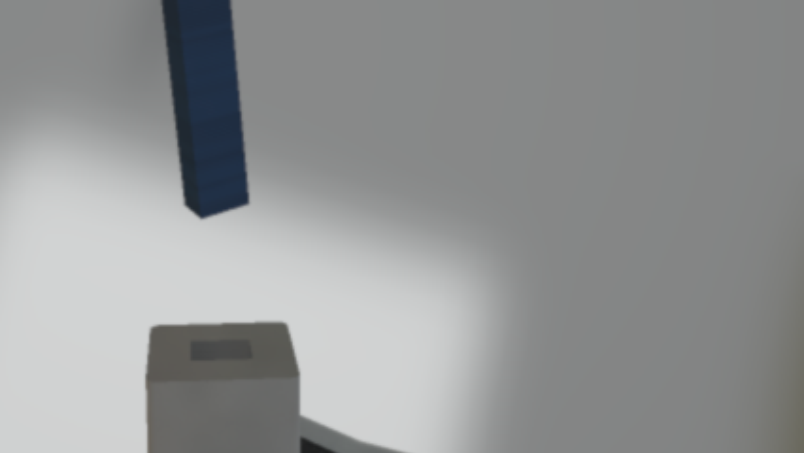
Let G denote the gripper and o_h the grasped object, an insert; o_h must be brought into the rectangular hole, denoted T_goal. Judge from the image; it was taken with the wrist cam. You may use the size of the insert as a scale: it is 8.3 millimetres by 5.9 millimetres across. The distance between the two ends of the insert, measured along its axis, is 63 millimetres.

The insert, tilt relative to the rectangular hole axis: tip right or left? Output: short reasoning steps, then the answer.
Tip at (216, 204)
30 mm back along its center line: (197, 17)
If it were straight, that would be at (213, 10)
The difference has a component of 15.6 px left
At about 6.76 px/mm, that's 15.6 / 6.76 = 2.3 mm
Its tail end leans asin(2.3 / 30) = 4° that way, so its tip points right
Final answer: Right
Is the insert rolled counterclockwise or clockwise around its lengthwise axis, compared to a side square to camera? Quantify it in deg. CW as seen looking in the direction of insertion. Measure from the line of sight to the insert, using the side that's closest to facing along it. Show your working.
Across its tip, its midline runs from (192, 212) to (240, 197)
Square to the camera, that would run from (190, 207) to (243, 201)
So it's rolled about 24° counterclockwise
Final answer: Counterclockwise, 24 degrees
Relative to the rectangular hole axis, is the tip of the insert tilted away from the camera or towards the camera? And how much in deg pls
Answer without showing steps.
Away, 10 degrees
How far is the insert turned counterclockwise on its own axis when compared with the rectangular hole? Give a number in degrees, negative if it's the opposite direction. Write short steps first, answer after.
Across its tip, its midline runs from (192, 212) to (240, 197)
Matched to the rectangular hole, that would run from (190, 207) to (243, 202)
So it's rolled about 25° counterclockwise
Final answer: +25
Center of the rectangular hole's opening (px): (220, 349)
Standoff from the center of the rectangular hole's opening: 23.2 mm
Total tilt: 10 degrees
